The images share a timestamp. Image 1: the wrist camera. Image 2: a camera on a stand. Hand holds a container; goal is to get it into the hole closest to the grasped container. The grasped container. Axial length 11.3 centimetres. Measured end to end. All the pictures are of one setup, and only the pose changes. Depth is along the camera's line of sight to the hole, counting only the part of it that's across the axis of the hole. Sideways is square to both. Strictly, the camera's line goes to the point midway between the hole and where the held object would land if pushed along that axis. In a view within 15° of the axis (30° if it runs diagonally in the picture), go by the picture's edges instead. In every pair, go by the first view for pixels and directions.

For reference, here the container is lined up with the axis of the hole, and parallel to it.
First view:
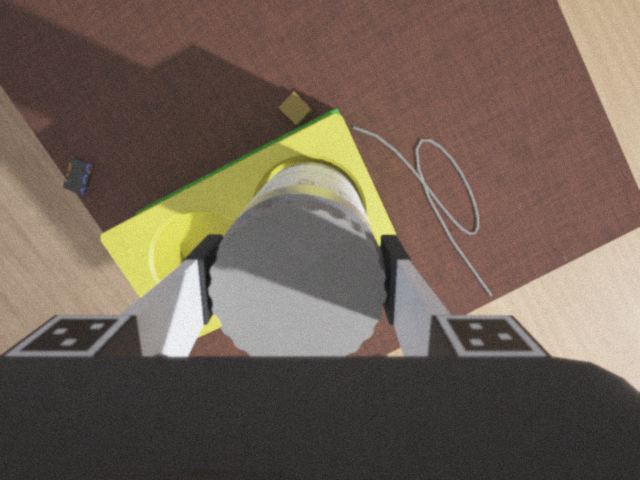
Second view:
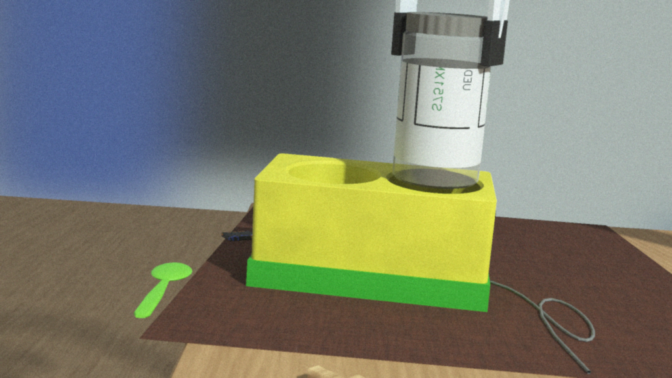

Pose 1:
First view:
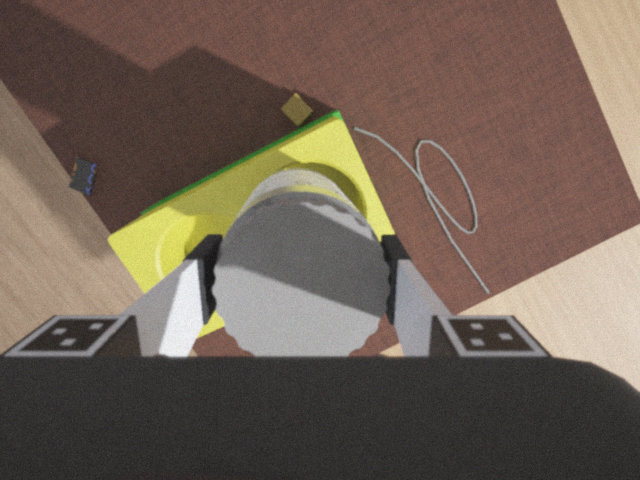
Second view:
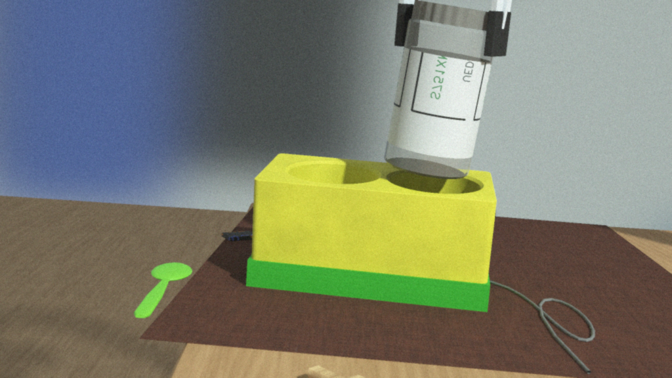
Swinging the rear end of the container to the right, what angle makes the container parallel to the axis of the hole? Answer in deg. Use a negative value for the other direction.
-4

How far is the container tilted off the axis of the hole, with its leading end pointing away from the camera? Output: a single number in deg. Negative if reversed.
5
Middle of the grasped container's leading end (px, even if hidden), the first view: x=297, y=219
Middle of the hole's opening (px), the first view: x=311, y=216
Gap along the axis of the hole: 7.8 mm

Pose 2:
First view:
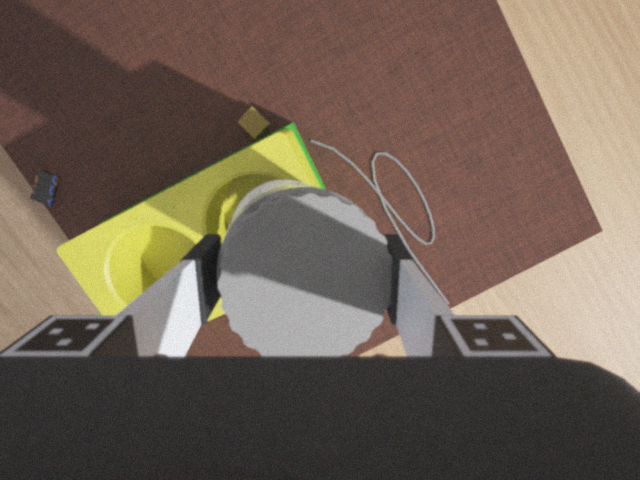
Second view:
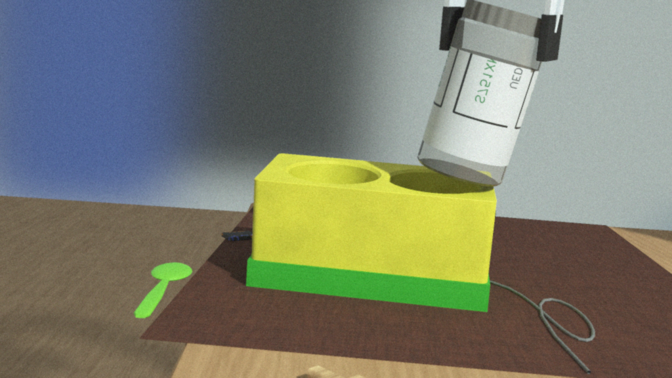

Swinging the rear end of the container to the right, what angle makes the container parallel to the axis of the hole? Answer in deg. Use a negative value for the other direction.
-6

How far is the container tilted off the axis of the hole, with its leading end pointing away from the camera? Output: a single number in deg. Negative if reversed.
10
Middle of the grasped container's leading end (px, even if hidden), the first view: x=284, y=230
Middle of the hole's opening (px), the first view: x=257, y=227
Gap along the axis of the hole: 9.6 mm

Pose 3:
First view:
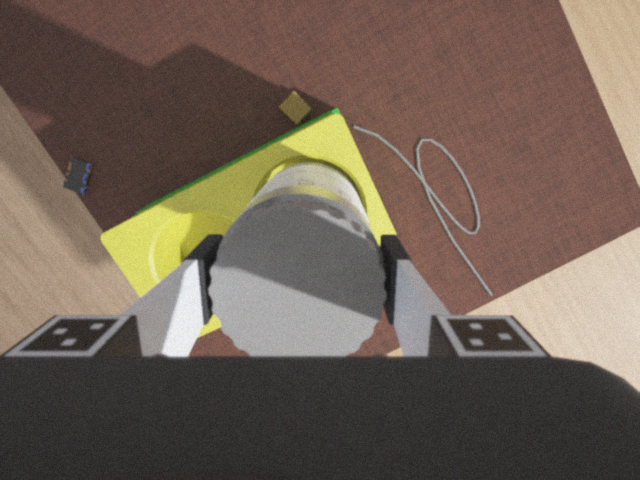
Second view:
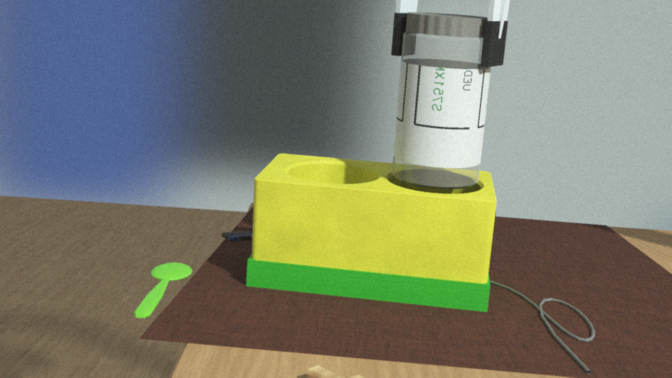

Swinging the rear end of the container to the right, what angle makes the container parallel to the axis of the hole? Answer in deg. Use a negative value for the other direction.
0

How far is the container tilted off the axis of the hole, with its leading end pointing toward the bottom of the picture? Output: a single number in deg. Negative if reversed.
0
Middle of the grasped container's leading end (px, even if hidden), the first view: x=309, y=214
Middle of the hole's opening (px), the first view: x=309, y=213
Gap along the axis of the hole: 1.4 mm

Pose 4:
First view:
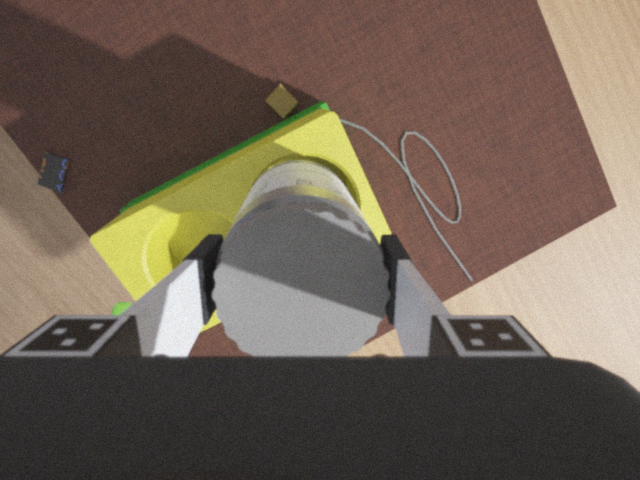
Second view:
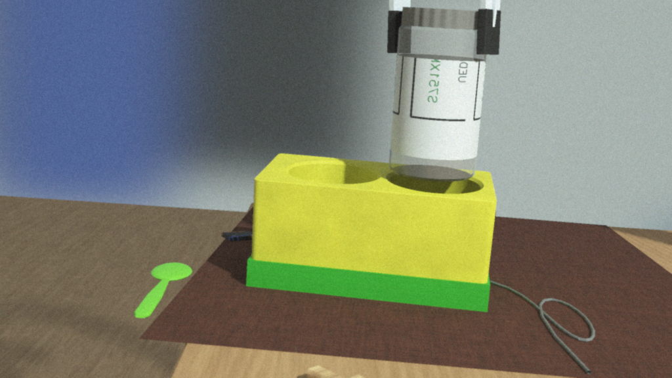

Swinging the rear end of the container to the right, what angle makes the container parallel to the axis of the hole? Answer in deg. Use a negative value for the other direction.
1

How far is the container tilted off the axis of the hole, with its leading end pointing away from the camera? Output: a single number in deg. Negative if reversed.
2
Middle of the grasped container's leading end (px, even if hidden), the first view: x=299, y=211
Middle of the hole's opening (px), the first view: x=304, y=210
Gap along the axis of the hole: 5.1 mm
